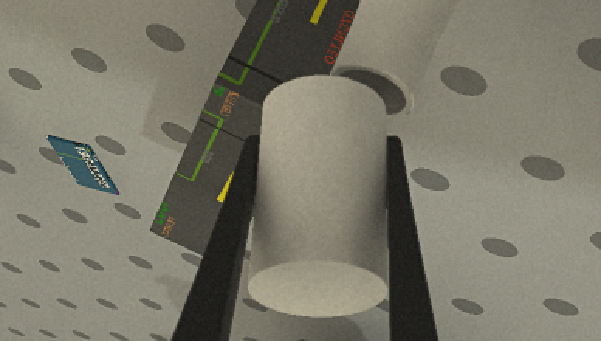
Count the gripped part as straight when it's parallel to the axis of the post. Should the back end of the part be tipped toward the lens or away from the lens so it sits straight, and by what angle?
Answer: Away from the lens, 5°
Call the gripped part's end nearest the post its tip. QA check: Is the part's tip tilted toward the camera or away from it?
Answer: The tip is tilted 5° away from the camera.
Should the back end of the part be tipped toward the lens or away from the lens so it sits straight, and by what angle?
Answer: Away from the lens, 5°
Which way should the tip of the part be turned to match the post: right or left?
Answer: Right
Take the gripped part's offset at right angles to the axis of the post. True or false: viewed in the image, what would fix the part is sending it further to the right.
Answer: True
